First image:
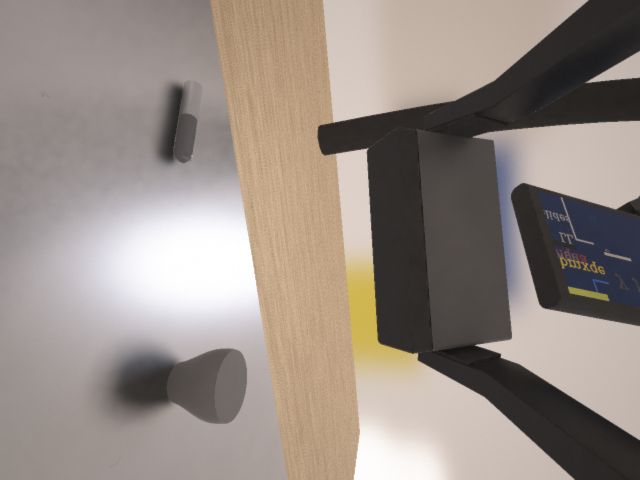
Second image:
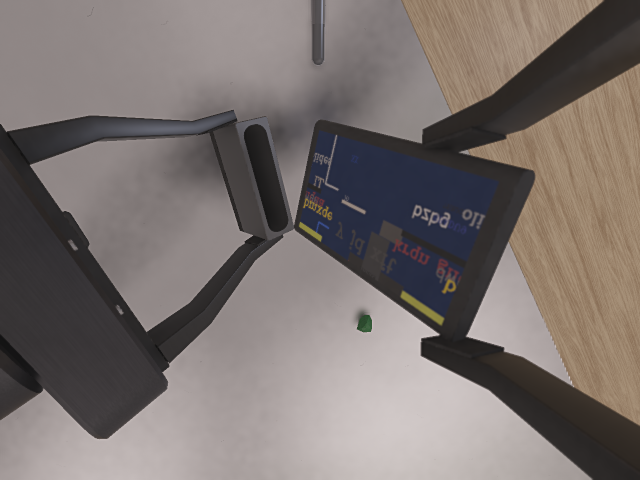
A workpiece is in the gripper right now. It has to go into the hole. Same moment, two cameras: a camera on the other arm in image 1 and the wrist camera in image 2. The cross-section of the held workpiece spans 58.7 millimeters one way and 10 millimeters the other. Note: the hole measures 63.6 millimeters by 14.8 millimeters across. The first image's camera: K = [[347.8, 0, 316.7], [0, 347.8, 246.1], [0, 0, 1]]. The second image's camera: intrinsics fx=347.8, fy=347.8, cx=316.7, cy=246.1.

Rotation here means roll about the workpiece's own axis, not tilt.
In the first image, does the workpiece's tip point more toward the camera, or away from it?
Toward

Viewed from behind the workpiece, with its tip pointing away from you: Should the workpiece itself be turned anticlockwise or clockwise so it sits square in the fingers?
Clockwise
